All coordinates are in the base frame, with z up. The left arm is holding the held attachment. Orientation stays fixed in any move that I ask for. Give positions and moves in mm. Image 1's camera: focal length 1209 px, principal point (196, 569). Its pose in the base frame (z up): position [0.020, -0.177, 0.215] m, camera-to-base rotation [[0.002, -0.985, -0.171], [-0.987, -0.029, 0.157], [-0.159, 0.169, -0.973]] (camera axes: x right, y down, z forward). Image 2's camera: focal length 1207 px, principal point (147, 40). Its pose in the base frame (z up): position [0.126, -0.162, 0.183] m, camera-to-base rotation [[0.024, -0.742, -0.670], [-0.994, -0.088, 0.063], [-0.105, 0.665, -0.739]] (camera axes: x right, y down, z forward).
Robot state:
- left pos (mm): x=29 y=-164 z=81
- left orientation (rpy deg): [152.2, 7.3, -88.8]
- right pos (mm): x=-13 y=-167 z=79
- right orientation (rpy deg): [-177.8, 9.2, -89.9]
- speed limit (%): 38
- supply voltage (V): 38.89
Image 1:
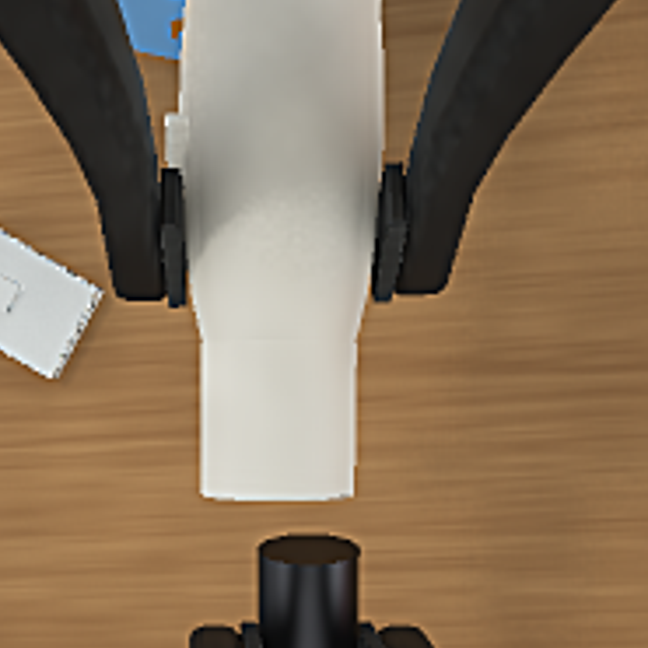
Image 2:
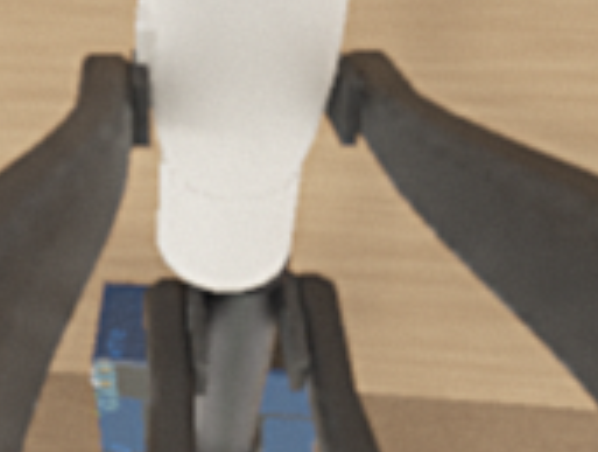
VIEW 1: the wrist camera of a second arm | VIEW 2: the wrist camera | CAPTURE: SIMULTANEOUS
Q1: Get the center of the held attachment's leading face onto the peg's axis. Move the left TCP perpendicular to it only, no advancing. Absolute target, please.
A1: x=29 y=-167 z=79

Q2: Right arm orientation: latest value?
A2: [-177.8, 9.2, -89.9]
